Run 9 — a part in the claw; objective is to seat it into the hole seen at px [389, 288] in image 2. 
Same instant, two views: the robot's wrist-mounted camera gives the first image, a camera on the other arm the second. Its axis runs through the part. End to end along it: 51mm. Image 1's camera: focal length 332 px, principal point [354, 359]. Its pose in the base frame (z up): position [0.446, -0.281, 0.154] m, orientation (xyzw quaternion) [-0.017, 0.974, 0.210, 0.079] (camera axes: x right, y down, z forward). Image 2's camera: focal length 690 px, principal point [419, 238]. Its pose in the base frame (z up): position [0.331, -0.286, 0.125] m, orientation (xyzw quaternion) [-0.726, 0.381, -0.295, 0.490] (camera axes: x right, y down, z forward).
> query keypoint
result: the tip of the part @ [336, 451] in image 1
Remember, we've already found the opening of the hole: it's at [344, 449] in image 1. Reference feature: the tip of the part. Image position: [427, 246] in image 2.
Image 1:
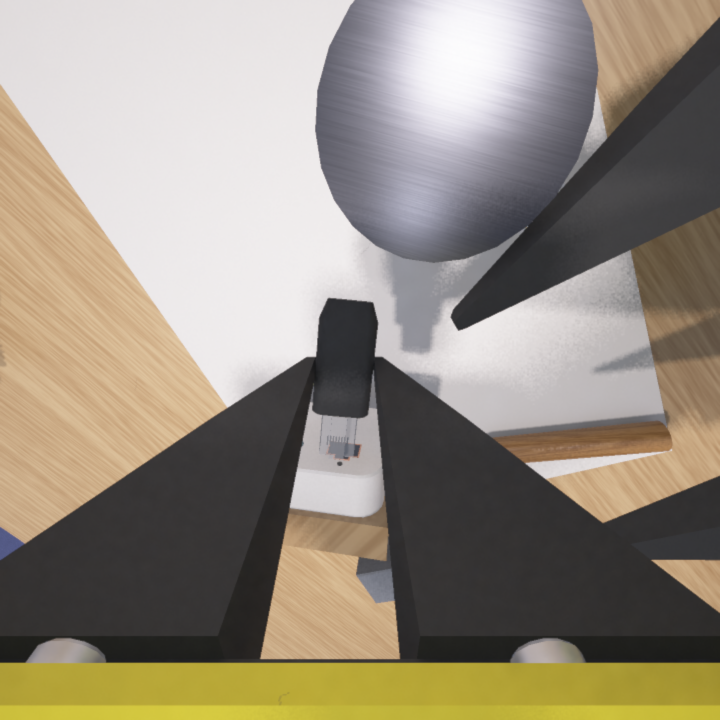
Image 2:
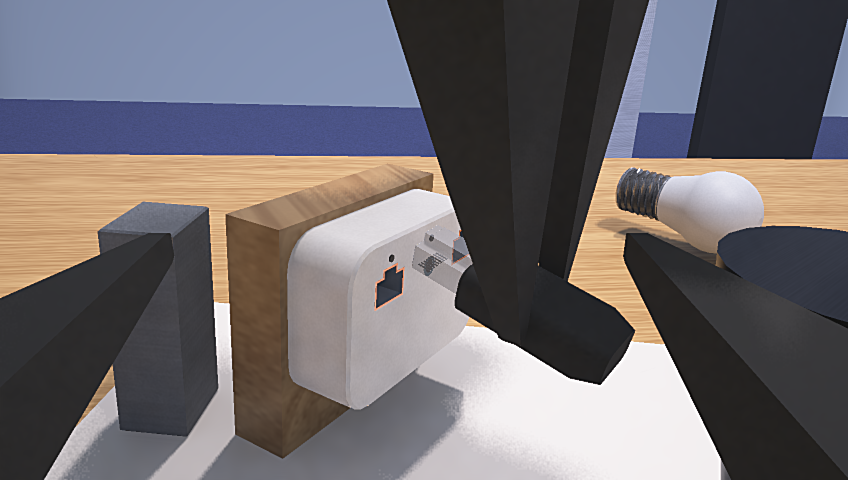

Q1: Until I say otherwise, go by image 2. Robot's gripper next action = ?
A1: Tilt the part's tail end 13° toward the top of the picture and 3° toward the viewer, pivoting on its tip. Twist it 9° clockwise, as seen from its tail end. Shift the part 13 mm toward the bottom of the picture and 7 mm away from the viewer. Then slide it straight in.

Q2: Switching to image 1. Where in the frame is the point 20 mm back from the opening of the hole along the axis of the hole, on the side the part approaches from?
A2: [343, 406]

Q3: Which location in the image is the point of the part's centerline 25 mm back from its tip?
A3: [343, 381]

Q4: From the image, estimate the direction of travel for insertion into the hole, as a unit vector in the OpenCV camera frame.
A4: [0.00, 0.91, 0.41]

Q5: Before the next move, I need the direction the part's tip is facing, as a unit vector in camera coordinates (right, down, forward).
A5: [-0.10, 0.97, 0.21]

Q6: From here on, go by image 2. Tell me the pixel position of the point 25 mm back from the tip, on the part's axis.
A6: [513, 296]

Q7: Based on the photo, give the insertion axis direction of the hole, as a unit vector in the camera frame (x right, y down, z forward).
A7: [-0.84, -0.23, 0.49]

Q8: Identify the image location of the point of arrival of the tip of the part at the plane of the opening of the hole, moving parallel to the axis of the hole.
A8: [391, 236]

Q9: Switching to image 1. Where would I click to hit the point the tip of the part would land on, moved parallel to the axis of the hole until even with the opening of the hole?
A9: [337, 475]

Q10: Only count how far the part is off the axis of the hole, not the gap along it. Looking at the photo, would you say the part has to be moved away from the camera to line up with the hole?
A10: Yes

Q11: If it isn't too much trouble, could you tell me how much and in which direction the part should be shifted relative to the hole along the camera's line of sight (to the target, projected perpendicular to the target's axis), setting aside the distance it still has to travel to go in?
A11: 14 mm away from the camera
